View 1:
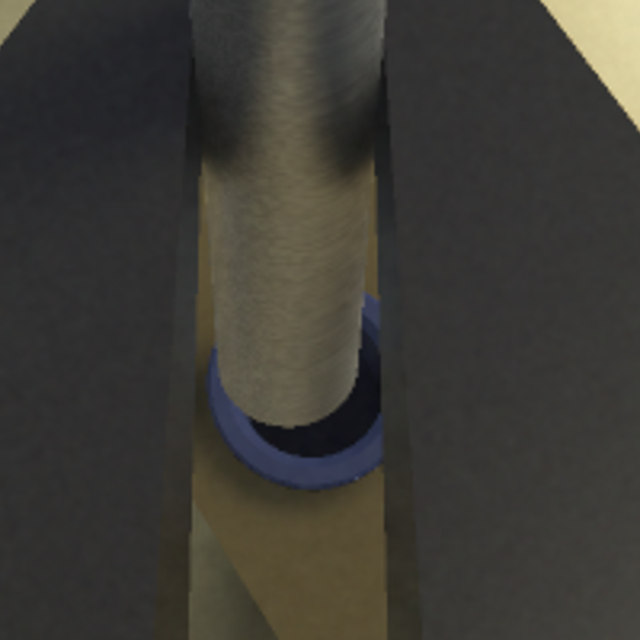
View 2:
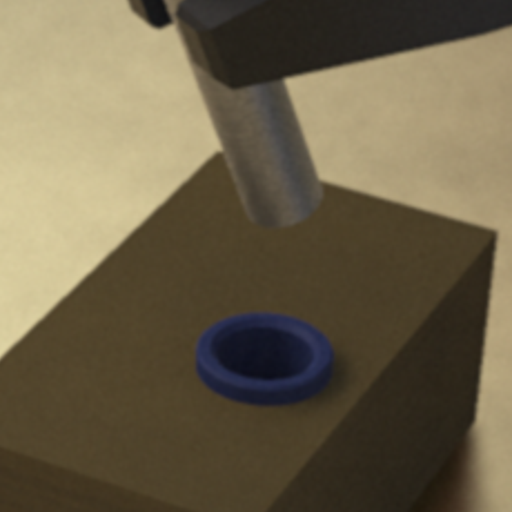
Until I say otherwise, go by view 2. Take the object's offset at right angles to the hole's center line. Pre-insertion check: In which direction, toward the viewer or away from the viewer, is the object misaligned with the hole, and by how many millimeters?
Toward the viewer, 1 mm

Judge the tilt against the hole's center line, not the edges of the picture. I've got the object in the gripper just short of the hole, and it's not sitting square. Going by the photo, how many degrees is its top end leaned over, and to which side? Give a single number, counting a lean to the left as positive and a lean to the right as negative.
18°

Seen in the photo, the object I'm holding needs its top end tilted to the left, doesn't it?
No

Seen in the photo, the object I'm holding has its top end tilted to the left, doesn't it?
Yes

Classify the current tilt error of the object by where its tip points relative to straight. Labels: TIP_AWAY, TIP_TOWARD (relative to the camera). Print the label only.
TIP_AWAY

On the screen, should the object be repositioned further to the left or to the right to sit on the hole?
It should be repositioned further to the left.

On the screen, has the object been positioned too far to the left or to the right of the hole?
It has been positioned too far to the right.
